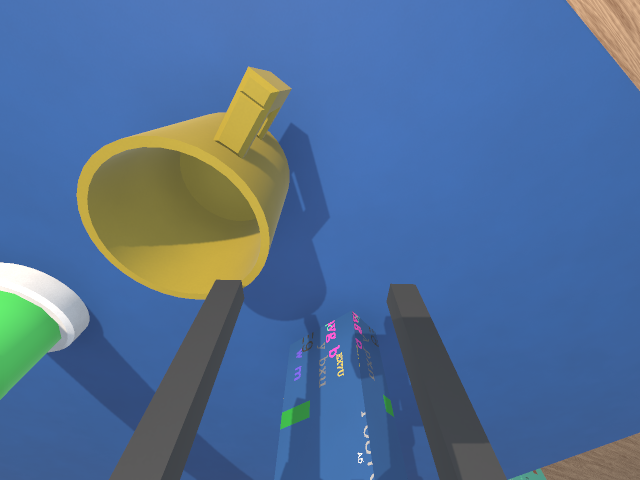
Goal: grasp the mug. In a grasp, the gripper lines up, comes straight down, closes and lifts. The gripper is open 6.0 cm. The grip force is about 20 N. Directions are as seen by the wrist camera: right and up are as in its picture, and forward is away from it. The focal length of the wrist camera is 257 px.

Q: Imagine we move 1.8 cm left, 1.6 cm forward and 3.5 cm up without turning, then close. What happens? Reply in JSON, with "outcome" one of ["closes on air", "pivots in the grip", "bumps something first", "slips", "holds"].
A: {"outcome": "holds"}

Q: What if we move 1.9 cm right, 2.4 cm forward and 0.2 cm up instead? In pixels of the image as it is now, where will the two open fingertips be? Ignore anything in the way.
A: (294, 275) and (412, 277)

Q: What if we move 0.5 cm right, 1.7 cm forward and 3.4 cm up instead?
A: (264, 211) and (389, 214)

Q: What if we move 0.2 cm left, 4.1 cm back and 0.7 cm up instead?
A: (188, 289) and (423, 294)

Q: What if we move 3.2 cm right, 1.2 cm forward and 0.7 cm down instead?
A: (321, 298) and (451, 301)
